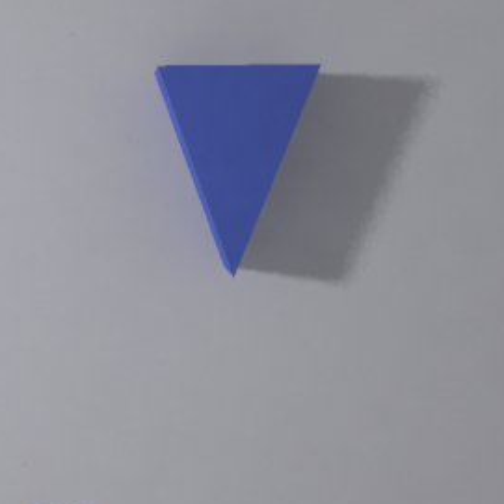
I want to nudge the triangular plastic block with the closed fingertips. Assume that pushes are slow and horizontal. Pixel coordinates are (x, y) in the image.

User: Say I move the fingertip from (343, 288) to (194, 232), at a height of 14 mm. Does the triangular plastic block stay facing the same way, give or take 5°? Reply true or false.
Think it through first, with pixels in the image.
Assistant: In the image, it goes mostly left.
The center of mass is at (231, 139).
The push's line passes below the center of mass.
Pushing left, below the center of mass, turns it clockwise.
Answer: false
